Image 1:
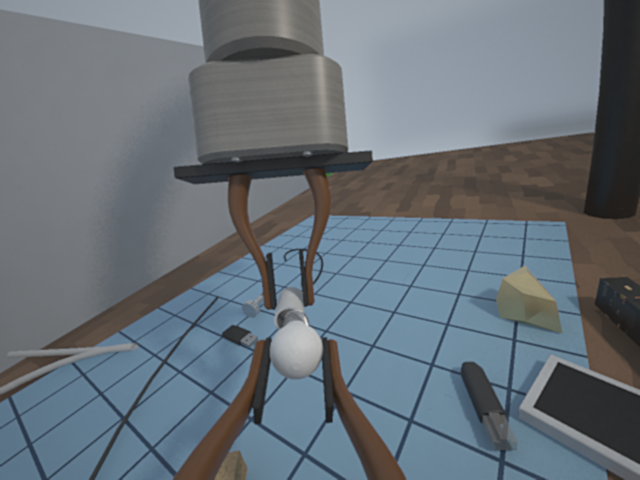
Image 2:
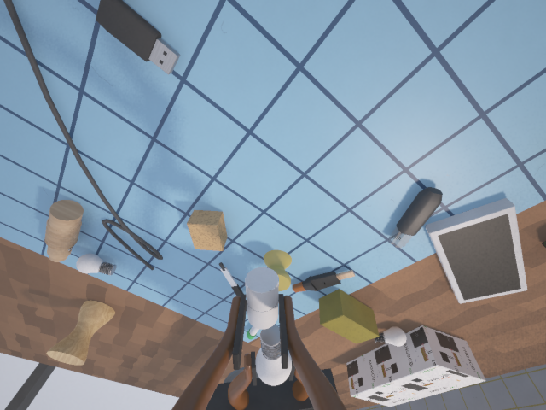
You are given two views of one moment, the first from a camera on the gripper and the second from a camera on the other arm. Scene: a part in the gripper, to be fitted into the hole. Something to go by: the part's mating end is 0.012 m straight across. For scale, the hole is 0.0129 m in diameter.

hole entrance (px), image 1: [289, 320]
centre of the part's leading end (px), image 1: [295, 320]
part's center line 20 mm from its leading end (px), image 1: [296, 343]
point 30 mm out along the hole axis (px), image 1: [284, 357]
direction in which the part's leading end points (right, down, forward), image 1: [-0.09, -0.18, 0.98]
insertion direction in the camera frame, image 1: [-0.05, -0.23, 0.97]
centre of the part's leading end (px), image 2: [271, 334]
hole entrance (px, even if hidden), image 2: [262, 315]
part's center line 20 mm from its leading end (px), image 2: [273, 357]
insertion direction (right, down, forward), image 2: [0.01, -0.86, -0.51]
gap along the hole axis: 9.4 mm
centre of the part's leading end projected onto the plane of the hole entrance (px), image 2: [271, 323]
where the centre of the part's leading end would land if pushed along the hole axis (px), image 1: [296, 311]

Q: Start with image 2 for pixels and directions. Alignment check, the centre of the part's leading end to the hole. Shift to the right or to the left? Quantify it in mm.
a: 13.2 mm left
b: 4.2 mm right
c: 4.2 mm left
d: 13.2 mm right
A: c

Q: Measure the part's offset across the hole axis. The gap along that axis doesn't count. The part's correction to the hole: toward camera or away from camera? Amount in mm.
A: Away from camera, 4.5 mm.

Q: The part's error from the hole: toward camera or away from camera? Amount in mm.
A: Toward camera, 4.5 mm.

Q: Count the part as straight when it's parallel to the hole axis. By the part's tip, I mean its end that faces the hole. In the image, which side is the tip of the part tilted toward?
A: Left

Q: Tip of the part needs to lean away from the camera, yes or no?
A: No

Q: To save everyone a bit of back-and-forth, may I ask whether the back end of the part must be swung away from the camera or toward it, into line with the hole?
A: Away
